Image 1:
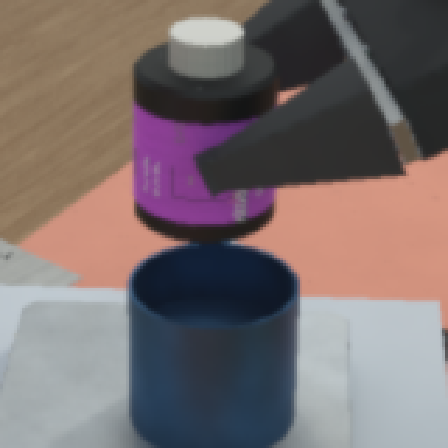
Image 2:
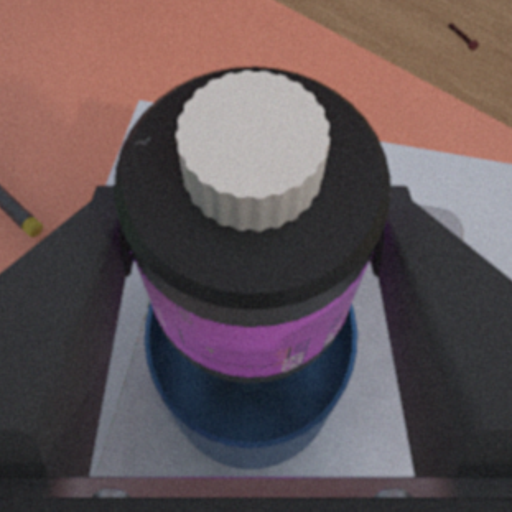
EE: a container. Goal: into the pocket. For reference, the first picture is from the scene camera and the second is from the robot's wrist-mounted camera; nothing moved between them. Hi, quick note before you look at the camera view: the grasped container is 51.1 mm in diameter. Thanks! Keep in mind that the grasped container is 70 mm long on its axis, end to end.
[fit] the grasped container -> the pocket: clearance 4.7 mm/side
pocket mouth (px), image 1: (213, 283)
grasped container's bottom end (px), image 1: (204, 212)
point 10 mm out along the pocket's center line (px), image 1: (214, 259)
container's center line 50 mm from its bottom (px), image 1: (205, 85)
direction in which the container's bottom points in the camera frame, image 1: [-0.01, 0.90, 0.45]
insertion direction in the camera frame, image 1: [-0.01, 0.89, 0.45]
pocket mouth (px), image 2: (251, 327)
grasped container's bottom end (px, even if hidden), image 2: (251, 279)
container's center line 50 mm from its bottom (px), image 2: (252, 187)
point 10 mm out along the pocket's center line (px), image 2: (251, 317)
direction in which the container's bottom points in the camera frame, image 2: [-0.01, 0.58, 0.81]
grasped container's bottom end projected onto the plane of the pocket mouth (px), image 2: (251, 315)
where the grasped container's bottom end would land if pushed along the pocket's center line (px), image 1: (203, 284)

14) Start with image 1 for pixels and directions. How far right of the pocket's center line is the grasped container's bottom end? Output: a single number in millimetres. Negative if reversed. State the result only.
-3.6

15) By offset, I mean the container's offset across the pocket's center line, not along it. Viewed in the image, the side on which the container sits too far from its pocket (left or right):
Left

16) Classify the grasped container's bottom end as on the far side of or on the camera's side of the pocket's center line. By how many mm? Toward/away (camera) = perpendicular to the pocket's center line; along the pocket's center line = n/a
camera's side, 0.5 mm

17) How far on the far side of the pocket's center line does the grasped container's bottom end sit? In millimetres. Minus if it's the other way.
-0.5

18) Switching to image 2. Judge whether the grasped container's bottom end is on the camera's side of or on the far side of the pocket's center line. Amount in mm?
far side, 3.7 mm
